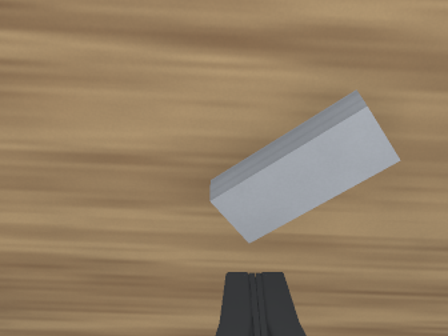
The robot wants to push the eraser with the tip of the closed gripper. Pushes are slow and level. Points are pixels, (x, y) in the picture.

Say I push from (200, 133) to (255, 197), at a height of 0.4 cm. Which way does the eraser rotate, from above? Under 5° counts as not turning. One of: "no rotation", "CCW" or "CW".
CCW
